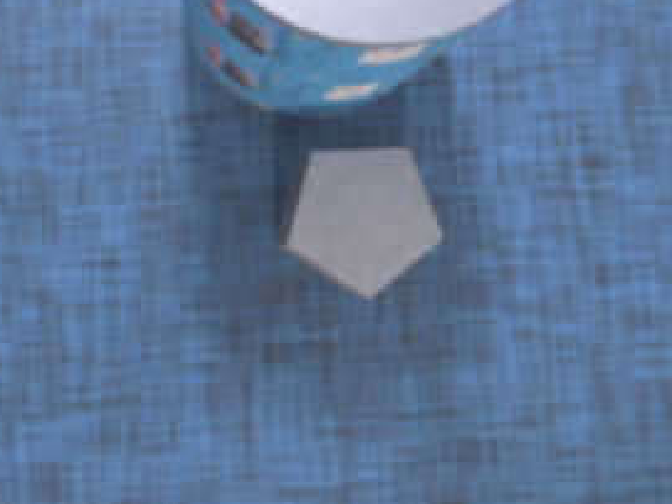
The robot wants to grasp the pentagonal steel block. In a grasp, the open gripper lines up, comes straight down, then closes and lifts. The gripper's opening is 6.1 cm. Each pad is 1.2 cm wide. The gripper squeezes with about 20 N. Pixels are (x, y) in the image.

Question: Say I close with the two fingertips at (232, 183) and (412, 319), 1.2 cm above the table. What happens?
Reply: It's held firmly, and lifts cleanly.
